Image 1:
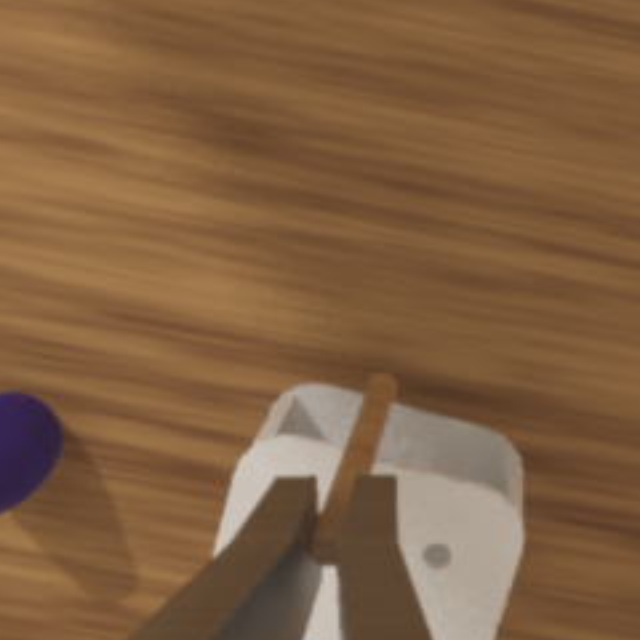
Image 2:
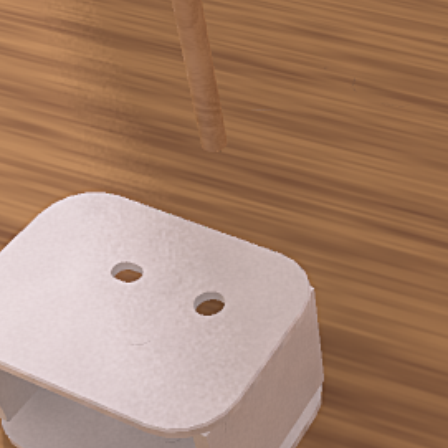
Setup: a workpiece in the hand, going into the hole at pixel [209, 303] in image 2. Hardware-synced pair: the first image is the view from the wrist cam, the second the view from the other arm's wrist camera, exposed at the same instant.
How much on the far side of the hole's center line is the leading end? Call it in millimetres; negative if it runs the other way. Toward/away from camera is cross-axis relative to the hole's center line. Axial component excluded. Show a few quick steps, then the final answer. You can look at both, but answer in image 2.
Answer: Image 2: leading end at [214, 146], hole at [209, 303]
Image 1: leading end at [383, 385], hole at [437, 556]
Let g be the gap along the axis, d the offset away from image 2's camera, and s the offset to the right in image 2
s ≈ 7.1 mm
In image 2 it looks 30.7 mm out along the axis: 0.67 g + 0.74 d - 0.02 s = 30.7
In image 1 it looks -29.9 mm out along the axis: 0.46 g - 0.75 d - 0.48 s = -29.9
Solving: g = 4.2 mm, d = 37.9 mm
So: 37.9
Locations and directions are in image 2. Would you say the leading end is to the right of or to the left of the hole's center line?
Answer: Right
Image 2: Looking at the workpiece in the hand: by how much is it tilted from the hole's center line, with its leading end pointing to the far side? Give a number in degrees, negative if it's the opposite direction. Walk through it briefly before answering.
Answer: Leading end at [214, 146]
30 mm back along its center line: [189, 16]
If it were straight, that would be at [189, 16]
The difference has a component of 0.0 px to the near side
At about 3.13 px/mm, that's 0.0 / 3.13 = 0.0 mm
Its rear end leans asin(0.0 / 30) = 0° that way
So: 0
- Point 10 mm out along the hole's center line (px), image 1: [434, 581]
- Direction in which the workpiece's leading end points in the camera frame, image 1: [-0.02, -0.22, 0.97]
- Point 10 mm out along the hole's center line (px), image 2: [200, 265]
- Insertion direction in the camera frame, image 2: [-0.01, 0.66, 0.75]
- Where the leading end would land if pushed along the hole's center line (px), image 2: [217, 161]
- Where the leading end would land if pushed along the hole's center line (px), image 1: [385, 377]
